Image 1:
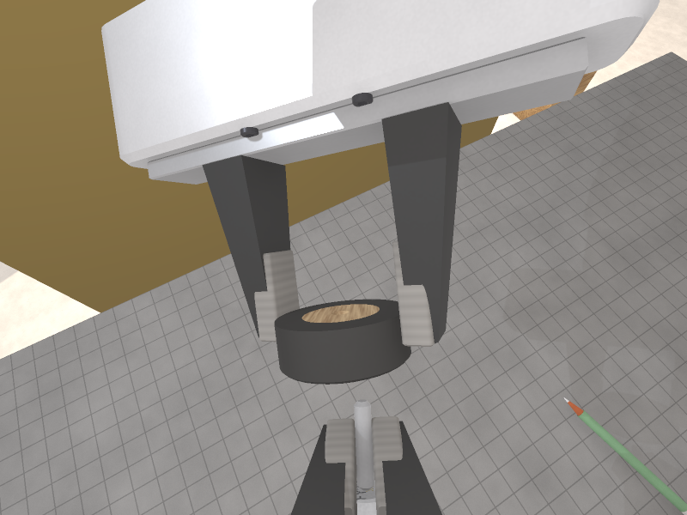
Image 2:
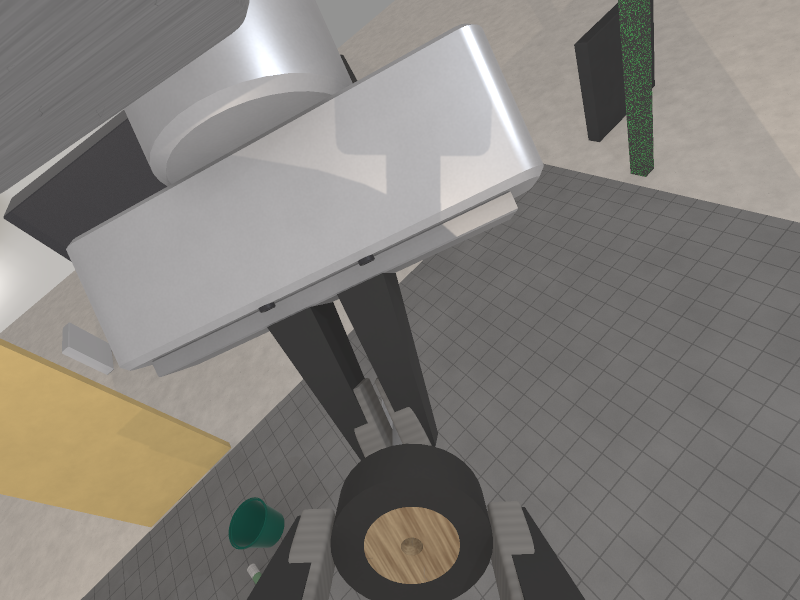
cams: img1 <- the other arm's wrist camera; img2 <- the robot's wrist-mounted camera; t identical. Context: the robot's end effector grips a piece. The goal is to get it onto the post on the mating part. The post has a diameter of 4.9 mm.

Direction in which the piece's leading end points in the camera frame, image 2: [-0.01, -0.27, 0.96]

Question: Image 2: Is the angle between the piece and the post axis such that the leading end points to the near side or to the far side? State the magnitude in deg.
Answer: Far side, 11.3 degrees
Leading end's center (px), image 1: (345, 357)
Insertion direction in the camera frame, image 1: [0.04, 0.99, -0.13]
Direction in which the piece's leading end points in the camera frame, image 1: [0.11, 0.99, 0.06]
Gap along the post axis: 13 mm
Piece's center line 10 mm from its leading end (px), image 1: (342, 323)
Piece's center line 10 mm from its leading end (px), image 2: (411, 535)
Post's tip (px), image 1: (362, 400)
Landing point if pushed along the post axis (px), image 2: (409, 465)

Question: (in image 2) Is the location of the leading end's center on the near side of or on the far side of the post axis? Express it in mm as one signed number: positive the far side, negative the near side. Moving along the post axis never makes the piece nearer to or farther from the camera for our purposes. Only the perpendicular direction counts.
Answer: -4

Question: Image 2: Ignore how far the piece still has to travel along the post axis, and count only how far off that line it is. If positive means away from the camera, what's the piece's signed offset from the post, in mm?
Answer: -4 mm
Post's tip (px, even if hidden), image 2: (400, 474)
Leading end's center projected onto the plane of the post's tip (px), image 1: (347, 403)
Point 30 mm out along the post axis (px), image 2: (402, 582)

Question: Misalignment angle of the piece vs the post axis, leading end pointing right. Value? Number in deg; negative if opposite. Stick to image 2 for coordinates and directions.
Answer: +1.4
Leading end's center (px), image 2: (411, 504)
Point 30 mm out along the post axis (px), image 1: (357, 297)
